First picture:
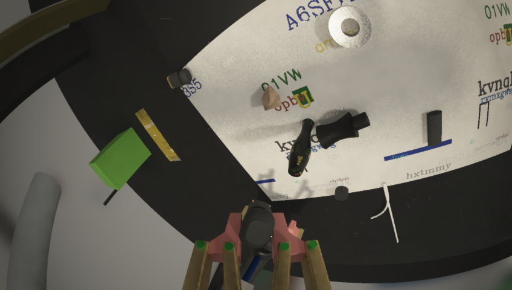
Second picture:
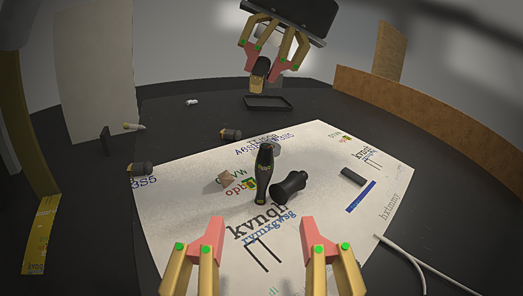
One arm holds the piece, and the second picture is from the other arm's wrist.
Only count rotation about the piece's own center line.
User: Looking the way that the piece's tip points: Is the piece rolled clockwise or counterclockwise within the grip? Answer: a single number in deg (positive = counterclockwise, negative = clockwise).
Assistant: -17

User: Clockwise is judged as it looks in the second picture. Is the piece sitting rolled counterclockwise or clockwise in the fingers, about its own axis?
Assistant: Counterclockwise

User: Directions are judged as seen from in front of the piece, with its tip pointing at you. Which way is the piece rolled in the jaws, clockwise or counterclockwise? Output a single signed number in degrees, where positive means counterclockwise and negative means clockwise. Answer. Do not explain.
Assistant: 17
